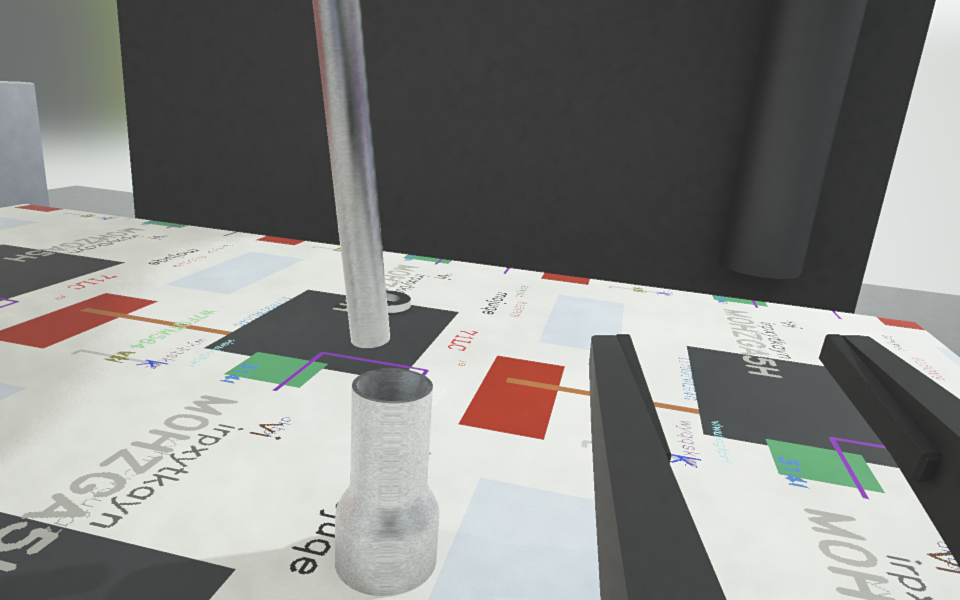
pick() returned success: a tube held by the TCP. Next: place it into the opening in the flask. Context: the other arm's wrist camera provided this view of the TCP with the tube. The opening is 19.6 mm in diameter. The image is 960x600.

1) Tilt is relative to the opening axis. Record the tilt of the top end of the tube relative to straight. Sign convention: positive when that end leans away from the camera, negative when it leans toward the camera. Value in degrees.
-6.0°
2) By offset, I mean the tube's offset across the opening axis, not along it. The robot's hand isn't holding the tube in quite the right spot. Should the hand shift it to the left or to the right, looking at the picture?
It should shift it to the right.
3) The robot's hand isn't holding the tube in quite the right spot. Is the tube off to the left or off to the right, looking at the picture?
It's off to the left.
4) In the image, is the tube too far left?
Yes
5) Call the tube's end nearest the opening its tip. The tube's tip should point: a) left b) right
a
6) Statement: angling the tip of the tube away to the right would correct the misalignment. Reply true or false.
false
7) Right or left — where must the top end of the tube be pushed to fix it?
It must be pushed to the right.
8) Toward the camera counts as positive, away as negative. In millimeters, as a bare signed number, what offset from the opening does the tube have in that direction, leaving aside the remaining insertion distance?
-8.8
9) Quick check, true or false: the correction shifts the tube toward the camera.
True
